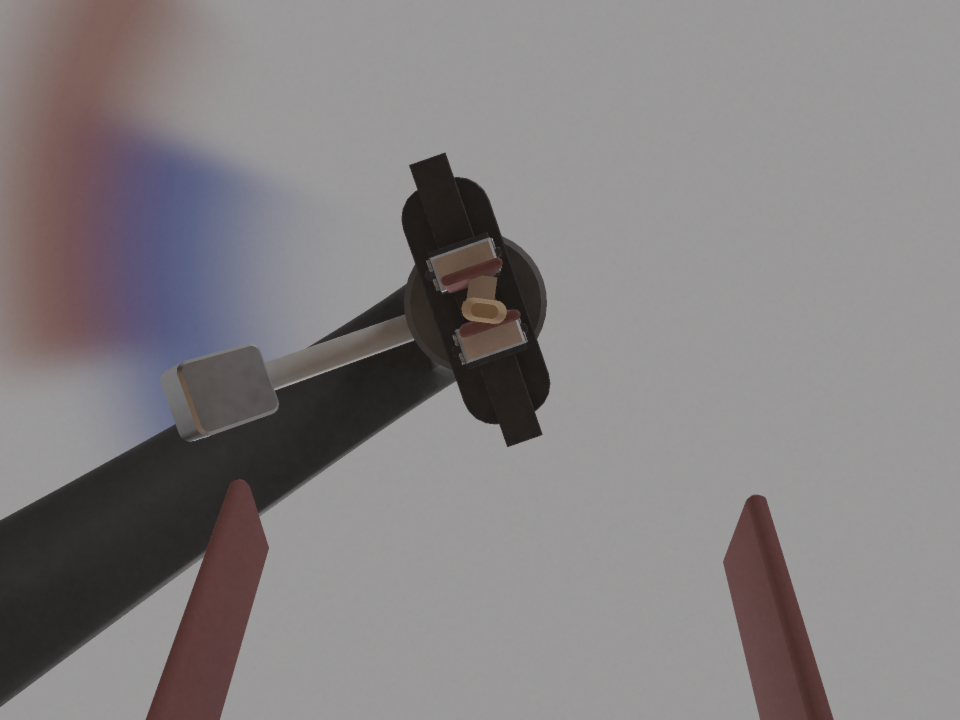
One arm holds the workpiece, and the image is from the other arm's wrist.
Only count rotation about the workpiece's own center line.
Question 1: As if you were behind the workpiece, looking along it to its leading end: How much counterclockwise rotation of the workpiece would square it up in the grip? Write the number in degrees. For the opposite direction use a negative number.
-27

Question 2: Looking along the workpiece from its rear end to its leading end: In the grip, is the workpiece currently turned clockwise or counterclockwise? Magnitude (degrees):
27 degrees counterclockwise
